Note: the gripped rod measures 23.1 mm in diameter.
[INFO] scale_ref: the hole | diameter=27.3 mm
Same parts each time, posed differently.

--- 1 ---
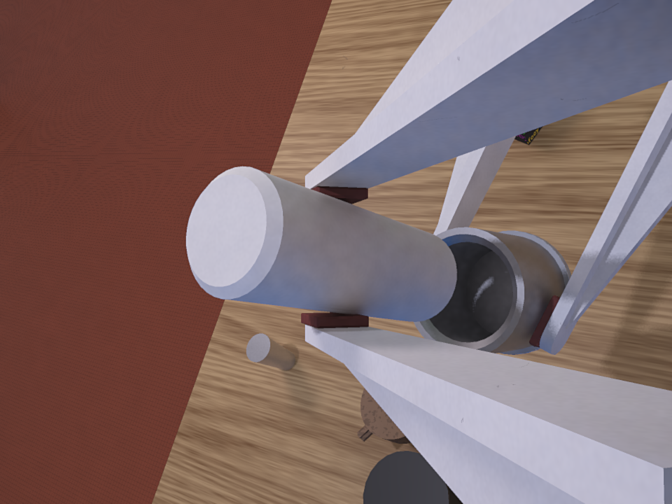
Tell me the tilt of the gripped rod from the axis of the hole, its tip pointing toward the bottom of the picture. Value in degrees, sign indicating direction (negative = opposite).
+6
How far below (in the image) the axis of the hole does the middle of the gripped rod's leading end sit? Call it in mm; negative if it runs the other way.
-3.6
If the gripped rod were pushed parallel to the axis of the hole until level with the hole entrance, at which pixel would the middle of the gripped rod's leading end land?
(447, 278)
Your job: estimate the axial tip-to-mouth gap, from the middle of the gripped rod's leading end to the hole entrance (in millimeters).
15.2

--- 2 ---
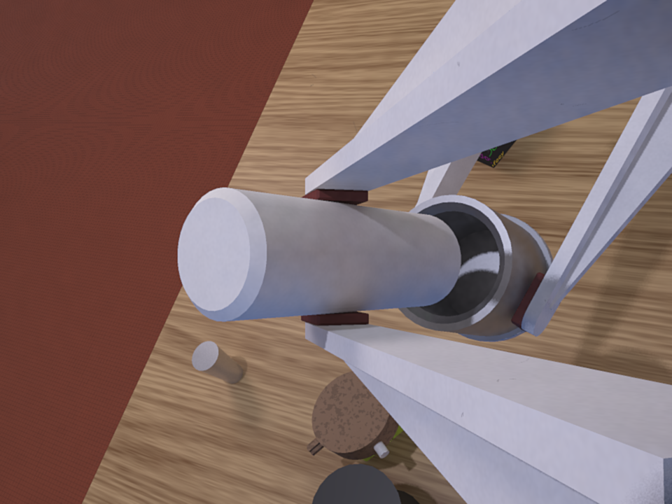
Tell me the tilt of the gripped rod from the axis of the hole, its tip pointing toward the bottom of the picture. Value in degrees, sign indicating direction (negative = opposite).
-9
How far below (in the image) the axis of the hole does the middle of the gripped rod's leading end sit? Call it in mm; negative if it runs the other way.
+1.2
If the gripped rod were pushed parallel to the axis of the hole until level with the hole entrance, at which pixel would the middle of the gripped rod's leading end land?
(430, 262)
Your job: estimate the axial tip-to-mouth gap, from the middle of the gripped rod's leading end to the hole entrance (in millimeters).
3.7

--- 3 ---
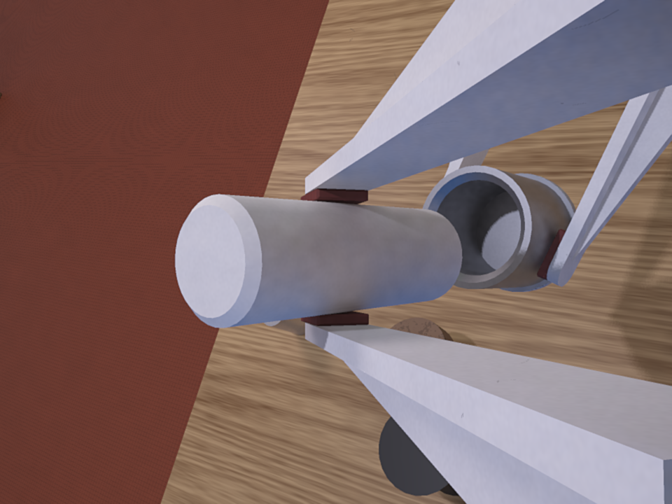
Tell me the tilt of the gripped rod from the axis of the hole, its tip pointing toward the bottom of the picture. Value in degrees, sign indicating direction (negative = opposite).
-2
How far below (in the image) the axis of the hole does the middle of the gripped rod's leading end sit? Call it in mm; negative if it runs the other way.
+8.3
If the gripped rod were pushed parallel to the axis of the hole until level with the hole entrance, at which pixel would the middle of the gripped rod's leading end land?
(471, 257)
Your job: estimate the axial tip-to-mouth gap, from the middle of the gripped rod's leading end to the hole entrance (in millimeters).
24.4

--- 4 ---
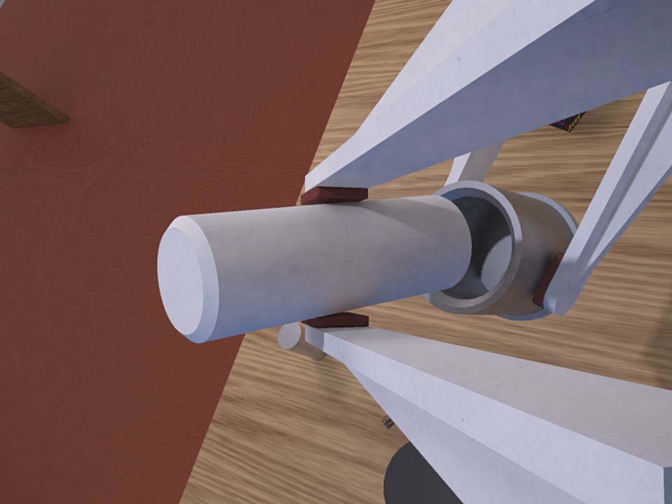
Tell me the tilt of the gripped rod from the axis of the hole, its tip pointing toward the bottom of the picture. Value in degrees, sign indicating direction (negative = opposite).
-12
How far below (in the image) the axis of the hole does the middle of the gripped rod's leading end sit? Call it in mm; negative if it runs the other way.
-0.4
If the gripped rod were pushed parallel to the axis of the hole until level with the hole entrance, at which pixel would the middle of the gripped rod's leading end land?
(468, 246)
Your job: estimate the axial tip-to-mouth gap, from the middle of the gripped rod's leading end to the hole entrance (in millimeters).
12.6

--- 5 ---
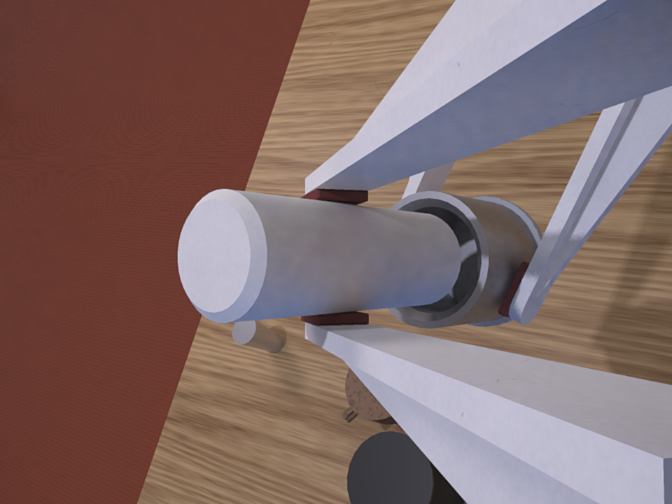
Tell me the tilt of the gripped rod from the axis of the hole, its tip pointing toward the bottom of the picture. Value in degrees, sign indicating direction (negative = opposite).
0
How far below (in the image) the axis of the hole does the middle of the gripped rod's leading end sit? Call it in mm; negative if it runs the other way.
-0.1
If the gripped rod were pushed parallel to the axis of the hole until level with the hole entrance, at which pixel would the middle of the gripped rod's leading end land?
(425, 259)
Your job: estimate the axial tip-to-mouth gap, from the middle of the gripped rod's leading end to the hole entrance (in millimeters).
0.9

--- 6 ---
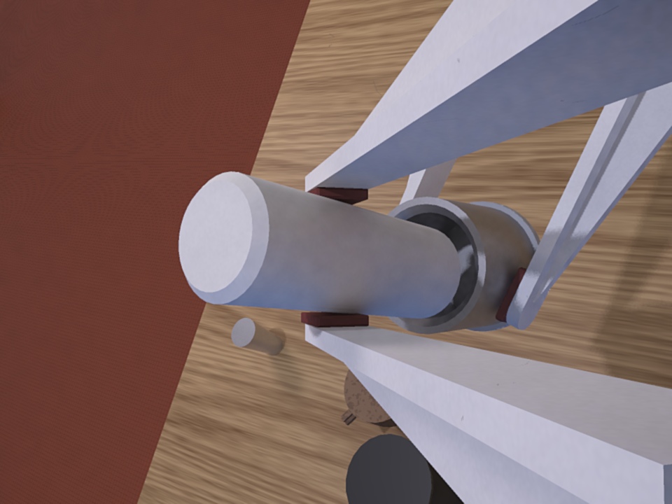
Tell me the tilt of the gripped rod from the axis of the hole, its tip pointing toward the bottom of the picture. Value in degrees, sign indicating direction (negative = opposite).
+5
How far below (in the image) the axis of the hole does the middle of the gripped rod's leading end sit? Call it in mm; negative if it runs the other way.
+2.0
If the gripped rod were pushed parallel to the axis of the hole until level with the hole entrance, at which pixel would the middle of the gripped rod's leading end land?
(425, 273)
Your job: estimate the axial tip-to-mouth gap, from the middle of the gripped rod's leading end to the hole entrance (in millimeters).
1.1

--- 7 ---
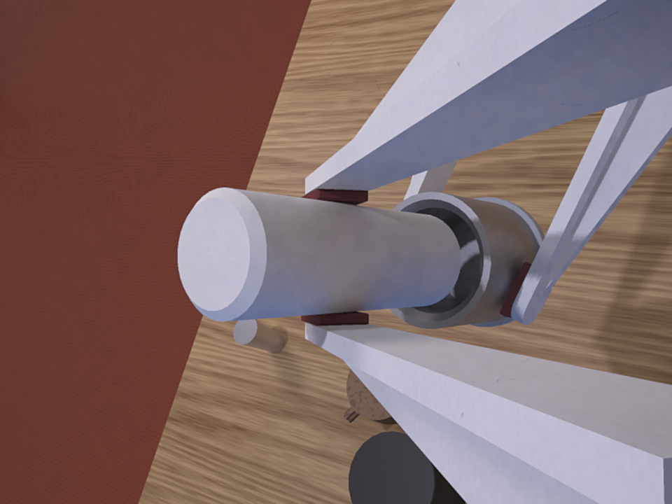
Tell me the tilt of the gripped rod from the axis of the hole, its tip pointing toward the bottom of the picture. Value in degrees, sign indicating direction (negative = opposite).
0
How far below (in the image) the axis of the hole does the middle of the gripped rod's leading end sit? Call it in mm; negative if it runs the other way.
0.0
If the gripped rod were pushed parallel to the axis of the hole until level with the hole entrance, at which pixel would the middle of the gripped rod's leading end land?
(427, 260)
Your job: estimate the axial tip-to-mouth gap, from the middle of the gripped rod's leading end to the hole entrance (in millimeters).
1.7
